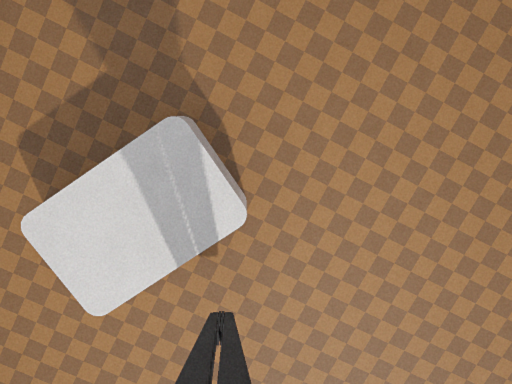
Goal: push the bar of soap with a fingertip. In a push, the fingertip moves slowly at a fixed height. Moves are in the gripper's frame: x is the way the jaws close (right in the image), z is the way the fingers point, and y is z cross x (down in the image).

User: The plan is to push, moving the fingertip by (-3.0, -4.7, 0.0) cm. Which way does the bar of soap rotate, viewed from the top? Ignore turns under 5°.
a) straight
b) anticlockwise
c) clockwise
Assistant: b
